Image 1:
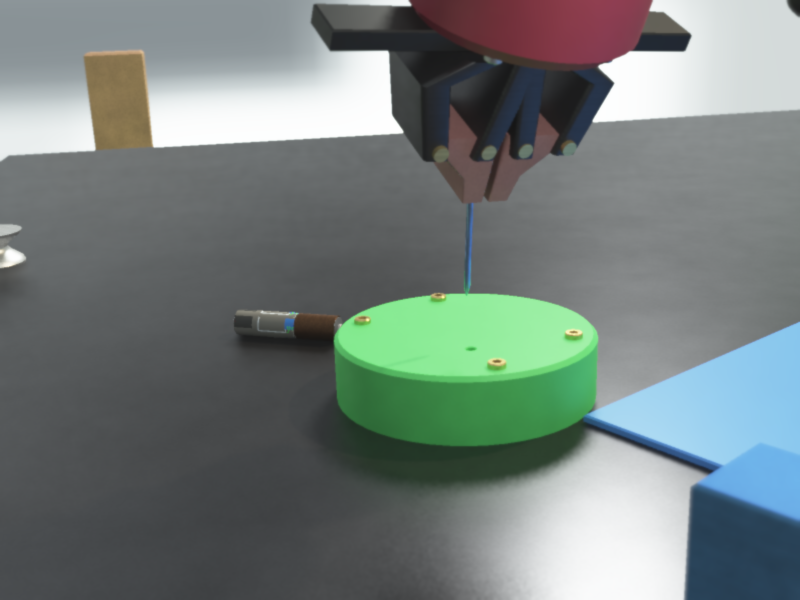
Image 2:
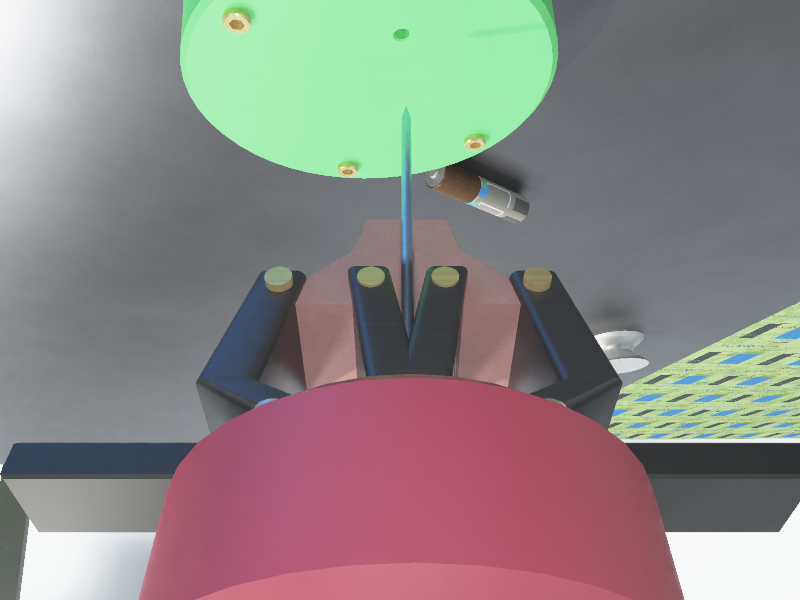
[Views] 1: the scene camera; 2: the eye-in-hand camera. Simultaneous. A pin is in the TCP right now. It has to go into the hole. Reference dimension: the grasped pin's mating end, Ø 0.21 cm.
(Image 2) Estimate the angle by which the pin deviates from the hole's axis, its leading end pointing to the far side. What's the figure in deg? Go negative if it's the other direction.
+1
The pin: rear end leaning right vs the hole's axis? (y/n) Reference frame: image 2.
no
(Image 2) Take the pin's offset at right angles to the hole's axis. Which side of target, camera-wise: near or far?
Far.
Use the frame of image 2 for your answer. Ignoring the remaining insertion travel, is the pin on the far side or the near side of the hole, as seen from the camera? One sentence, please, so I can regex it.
It is on the far side.
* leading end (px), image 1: (466, 296)
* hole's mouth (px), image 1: (470, 348)
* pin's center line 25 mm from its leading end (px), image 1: (469, 218)
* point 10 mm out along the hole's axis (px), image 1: (470, 318)
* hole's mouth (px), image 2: (402, 35)
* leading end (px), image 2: (406, 107)
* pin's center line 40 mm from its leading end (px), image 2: (406, 280)
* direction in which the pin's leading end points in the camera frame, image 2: [0.00, -0.93, 0.37]
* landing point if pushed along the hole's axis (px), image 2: (402, 42)
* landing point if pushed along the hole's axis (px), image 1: (467, 346)
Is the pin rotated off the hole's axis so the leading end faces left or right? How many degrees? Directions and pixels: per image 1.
left, 3 degrees
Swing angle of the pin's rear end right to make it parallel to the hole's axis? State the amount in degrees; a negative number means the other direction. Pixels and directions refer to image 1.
-3
